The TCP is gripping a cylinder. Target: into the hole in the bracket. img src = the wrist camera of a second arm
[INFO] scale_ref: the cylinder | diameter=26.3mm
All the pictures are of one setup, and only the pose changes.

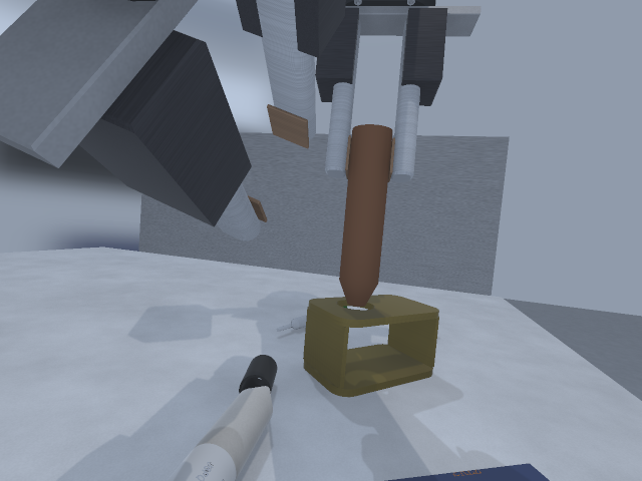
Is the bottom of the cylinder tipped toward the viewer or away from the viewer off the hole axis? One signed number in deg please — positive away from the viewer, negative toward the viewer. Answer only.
0
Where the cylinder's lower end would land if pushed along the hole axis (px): (356, 306)
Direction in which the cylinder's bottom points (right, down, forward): [-0.08, 0.99, 0.06]

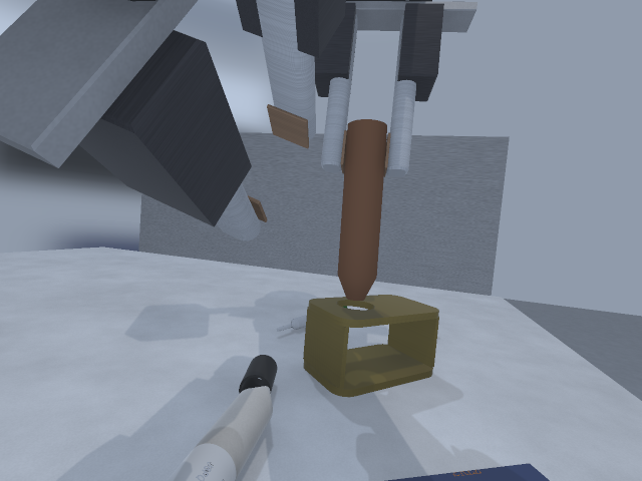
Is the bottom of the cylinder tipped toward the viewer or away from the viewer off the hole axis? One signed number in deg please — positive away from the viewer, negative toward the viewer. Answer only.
-2
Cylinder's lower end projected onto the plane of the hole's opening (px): (354, 306)
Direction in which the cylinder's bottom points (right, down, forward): [-0.07, 1.00, 0.02]

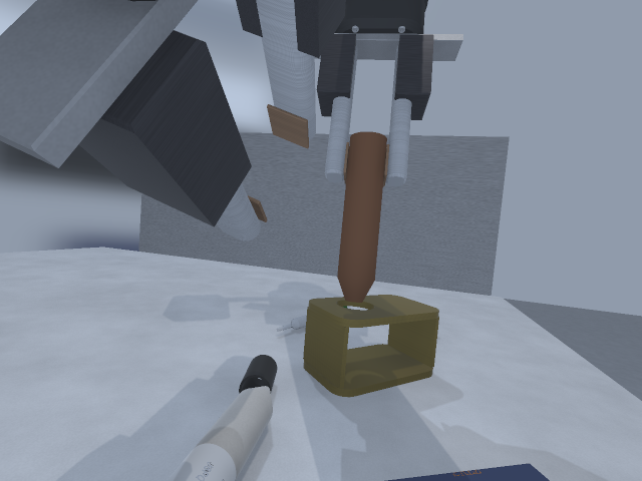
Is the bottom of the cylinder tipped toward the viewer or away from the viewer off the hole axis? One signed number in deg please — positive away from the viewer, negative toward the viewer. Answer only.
-6
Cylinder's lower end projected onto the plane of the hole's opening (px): (353, 303)
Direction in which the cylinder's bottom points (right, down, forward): [-0.10, 0.99, -0.05]

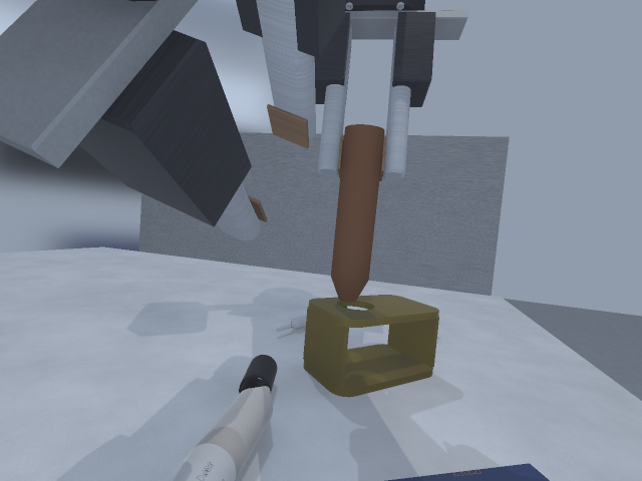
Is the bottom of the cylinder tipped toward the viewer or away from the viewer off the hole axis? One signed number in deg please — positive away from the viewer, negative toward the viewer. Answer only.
2
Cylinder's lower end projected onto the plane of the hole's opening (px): (347, 303)
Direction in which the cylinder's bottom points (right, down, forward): [-0.09, 0.99, 0.10]

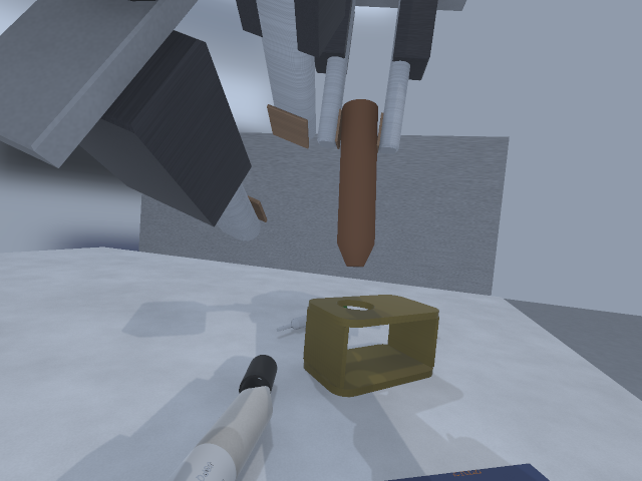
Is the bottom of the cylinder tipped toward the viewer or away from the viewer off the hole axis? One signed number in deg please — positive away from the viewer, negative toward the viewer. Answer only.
-10
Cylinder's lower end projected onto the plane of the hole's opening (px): (351, 303)
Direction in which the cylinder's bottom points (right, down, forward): [-0.04, 0.99, -0.12]

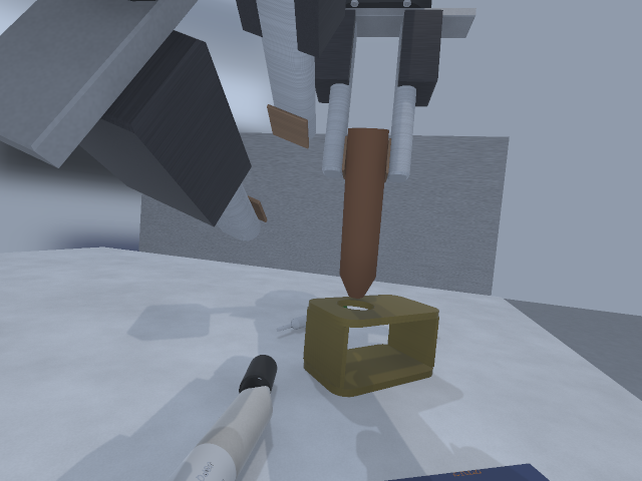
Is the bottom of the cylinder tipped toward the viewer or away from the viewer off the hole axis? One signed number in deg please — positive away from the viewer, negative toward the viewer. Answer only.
12
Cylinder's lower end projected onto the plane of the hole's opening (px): (355, 299)
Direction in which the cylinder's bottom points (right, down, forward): [-0.04, 0.96, 0.27]
